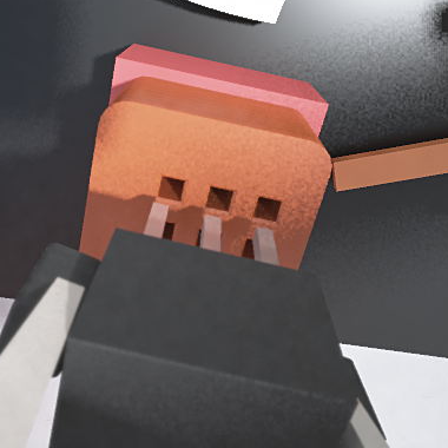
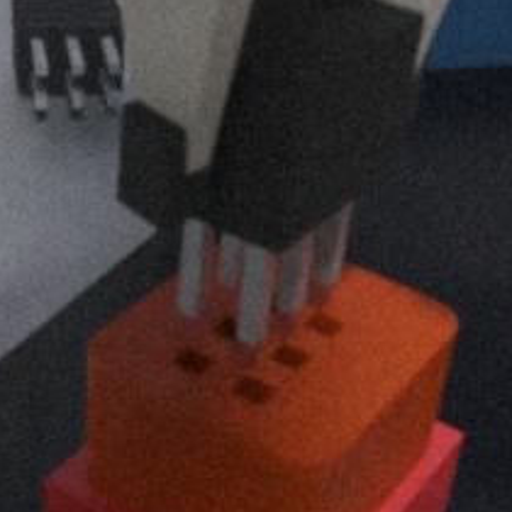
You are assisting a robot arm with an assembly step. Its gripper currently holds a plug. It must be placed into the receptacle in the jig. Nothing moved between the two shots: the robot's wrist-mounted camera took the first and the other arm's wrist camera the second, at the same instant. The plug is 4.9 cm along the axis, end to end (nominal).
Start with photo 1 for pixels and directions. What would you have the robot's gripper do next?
Shift the plug 2.0 mm right and 1.7 mm to the near side. Then push it straight in.

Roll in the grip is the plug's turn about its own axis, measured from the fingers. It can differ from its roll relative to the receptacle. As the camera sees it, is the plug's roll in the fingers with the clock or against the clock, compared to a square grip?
against the clock

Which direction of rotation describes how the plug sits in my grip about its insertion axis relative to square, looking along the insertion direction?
Counterclockwise
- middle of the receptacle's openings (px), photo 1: x=213, y=221
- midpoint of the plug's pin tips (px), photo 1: x=205, y=245
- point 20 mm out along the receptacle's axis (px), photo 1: x=213, y=269
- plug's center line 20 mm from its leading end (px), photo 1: x=201, y=300
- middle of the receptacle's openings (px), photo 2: x=261, y=339
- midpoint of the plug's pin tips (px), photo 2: x=260, y=293
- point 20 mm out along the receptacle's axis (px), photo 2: x=273, y=243
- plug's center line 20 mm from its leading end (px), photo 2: x=273, y=193
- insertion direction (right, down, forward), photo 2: [-0.05, 0.82, 0.57]
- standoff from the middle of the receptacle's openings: 8.1 mm
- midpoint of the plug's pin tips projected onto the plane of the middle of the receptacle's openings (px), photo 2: x=255, y=330
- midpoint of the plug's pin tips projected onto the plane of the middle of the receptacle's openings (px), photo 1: x=205, y=227
